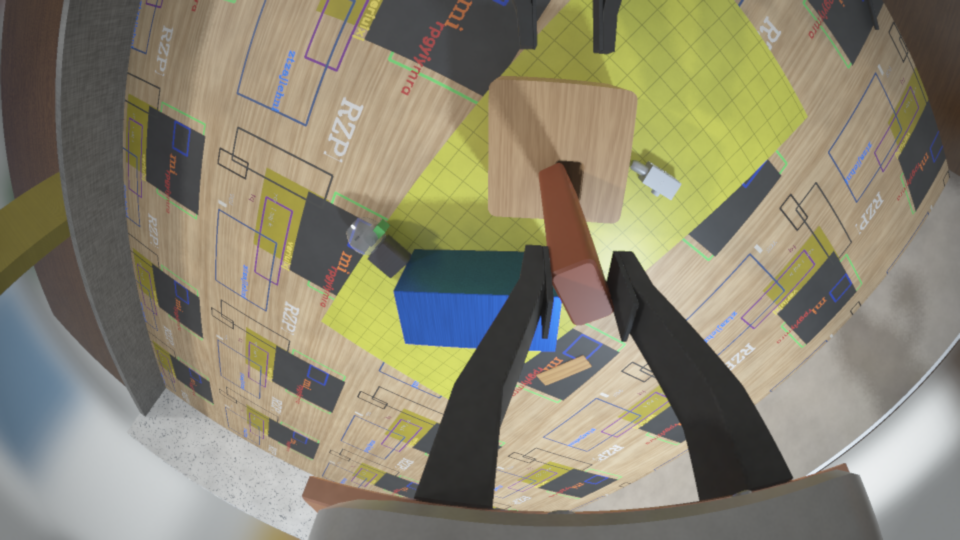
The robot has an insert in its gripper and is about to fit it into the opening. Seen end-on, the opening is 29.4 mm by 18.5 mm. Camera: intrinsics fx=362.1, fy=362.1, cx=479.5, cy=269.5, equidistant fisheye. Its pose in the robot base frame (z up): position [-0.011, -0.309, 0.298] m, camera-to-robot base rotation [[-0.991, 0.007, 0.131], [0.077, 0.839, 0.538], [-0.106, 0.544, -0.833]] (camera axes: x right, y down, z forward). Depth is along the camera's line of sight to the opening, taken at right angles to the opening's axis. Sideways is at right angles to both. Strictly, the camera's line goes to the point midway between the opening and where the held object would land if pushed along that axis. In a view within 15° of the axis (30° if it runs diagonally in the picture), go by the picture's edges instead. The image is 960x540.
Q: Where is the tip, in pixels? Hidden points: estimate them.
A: [557, 185]
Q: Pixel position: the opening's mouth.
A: [567, 181]
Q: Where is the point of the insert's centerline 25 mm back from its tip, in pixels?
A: [561, 198]
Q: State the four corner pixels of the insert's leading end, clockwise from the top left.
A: [538, 172], [560, 163], [576, 197], [555, 206]
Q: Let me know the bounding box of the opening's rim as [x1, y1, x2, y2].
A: [552, 160, 583, 202]
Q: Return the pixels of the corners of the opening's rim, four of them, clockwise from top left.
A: [556, 160], [583, 162], [578, 202], [552, 200]
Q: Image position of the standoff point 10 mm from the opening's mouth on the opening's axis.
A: [569, 186]
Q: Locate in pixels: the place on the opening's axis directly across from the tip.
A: [568, 183]
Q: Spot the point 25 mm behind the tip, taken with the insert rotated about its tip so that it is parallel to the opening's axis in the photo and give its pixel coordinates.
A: [561, 198]
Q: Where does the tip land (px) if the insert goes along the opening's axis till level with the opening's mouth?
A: [557, 183]
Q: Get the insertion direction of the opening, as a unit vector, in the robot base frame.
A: [0.00, 0.00, -1.00]
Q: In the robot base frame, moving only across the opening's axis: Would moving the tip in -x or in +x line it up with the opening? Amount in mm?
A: 7 mm -x
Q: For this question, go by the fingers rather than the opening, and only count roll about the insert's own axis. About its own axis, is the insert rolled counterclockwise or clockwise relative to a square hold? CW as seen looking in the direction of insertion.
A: counterclockwise
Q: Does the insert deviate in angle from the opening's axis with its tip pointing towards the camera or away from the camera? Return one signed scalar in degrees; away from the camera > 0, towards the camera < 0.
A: 0.0
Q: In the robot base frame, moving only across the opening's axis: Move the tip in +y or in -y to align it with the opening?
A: -y
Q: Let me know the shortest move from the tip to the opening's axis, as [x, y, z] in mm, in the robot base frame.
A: [-7.2, -1.4, 0.0]
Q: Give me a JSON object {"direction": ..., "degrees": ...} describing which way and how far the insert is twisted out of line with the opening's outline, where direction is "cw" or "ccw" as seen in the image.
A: {"direction": "ccw", "degrees": 29.3}
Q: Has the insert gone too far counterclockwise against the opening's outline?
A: Yes
